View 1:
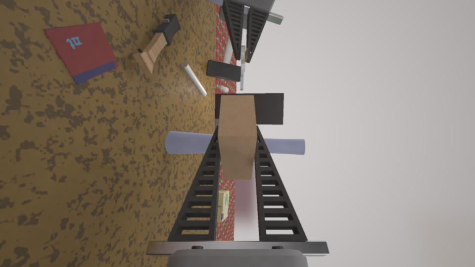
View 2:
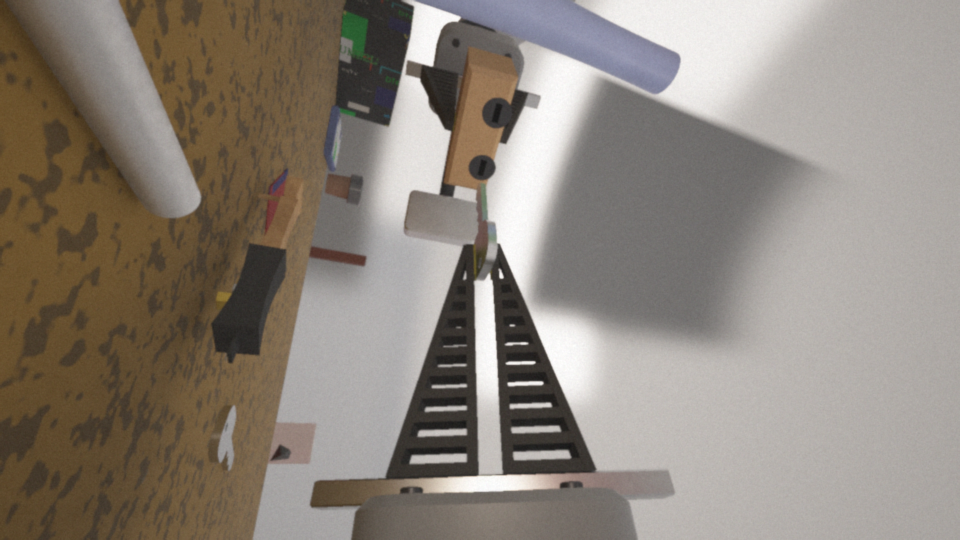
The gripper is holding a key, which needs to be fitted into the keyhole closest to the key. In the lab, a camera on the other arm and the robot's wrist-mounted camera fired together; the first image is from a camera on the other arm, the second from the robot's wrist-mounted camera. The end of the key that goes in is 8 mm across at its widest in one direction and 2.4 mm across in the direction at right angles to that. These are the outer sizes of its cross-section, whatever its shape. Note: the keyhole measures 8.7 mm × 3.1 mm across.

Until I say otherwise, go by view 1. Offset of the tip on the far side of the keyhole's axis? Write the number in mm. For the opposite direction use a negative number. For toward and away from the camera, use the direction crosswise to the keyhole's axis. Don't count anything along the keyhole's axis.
+3.4
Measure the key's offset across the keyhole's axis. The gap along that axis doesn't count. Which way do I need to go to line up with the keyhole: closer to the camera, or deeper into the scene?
Closer to the camera.
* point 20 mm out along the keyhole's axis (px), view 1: (244, 90)
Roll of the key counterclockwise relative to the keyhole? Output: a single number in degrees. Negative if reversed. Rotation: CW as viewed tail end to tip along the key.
-3
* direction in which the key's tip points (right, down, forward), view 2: [-0.03, -0.78, 0.62]
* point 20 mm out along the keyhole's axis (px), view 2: (483, 187)
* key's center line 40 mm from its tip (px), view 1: (243, 58)
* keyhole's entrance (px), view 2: (482, 167)
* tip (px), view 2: (480, 185)
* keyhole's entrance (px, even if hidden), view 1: (245, 107)
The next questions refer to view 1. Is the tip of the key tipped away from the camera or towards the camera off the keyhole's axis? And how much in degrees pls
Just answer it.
away, 10°
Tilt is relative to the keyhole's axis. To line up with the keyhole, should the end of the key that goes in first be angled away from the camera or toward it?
toward
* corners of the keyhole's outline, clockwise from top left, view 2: (481, 159), (487, 160), (482, 176), (477, 174)
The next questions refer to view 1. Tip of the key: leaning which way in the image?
Left
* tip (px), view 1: (241, 89)
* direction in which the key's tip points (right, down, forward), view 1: [-0.05, 0.88, -0.48]
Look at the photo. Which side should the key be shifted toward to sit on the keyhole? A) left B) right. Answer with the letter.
B
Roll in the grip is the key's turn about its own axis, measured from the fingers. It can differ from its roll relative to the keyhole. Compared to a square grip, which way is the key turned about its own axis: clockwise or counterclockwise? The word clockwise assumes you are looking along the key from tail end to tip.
clockwise
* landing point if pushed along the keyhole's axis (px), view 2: (479, 160)
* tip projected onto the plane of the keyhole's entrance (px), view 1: (242, 111)
